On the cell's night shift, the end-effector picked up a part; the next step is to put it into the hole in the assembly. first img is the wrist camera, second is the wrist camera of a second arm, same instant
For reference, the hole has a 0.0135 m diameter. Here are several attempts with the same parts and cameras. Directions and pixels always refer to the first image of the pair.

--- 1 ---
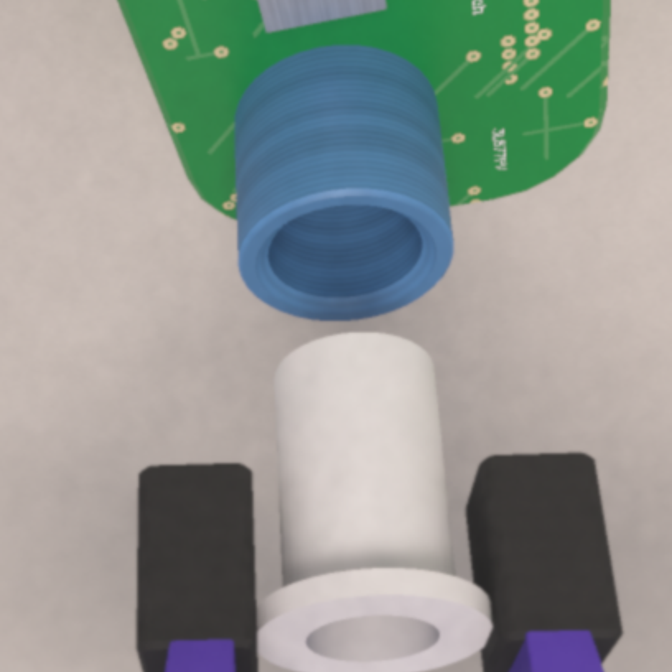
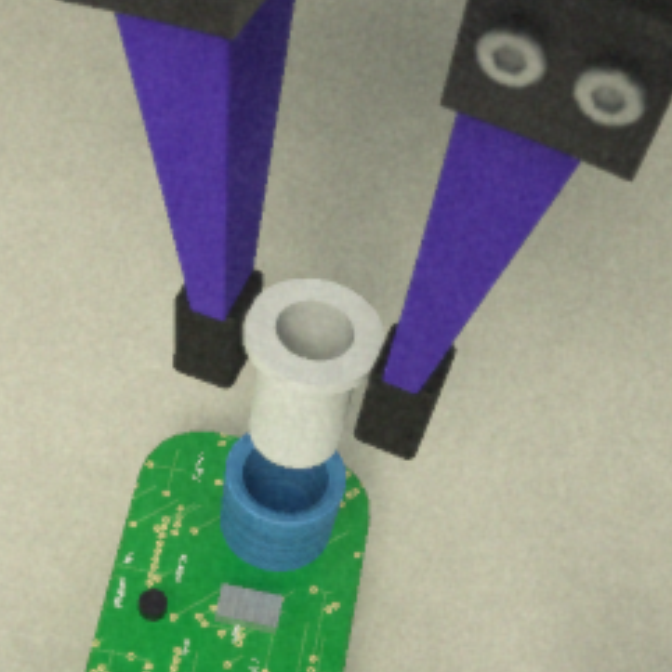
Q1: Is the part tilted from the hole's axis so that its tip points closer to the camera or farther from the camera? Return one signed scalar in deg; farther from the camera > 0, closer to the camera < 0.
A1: 0
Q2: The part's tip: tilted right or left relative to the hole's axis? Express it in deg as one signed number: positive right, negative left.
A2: 0
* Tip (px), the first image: (353, 376)
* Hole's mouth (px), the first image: (345, 263)

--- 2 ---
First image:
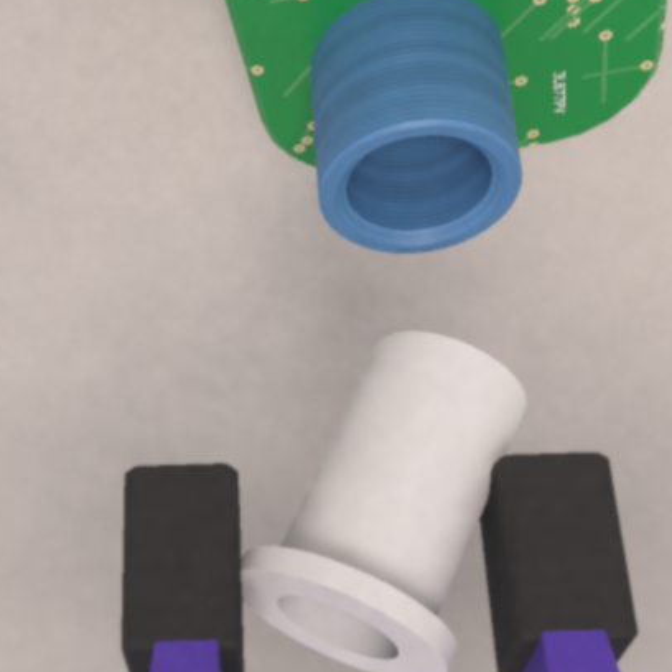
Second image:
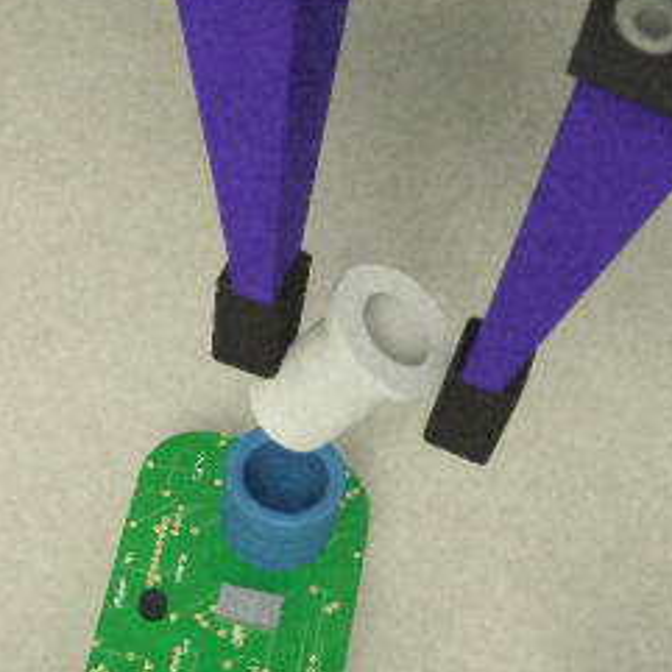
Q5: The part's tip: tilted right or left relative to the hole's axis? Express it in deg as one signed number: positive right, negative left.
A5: +27
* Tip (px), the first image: (448, 379)
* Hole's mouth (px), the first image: (419, 194)
